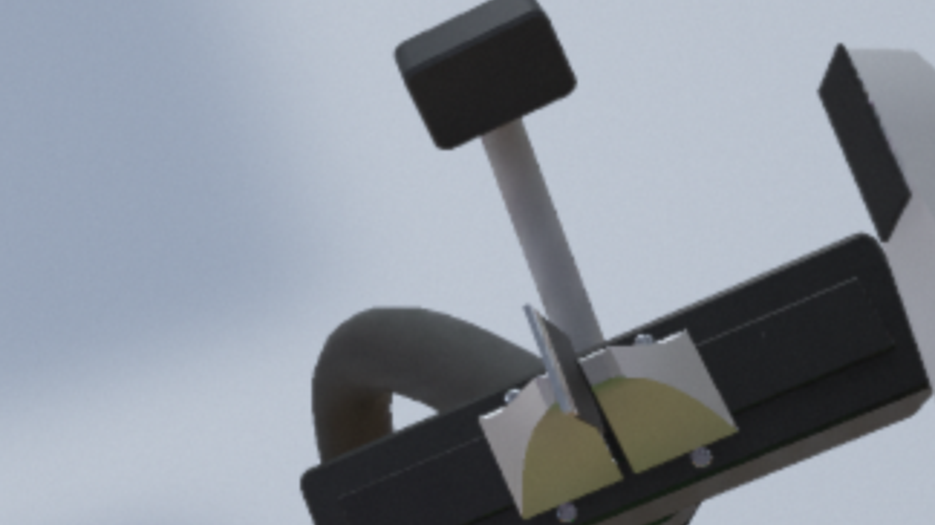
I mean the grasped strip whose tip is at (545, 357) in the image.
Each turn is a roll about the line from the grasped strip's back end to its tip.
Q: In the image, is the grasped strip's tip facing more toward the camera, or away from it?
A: Toward

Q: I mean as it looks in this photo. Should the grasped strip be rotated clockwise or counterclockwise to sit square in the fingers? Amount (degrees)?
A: 5° counterclockwise
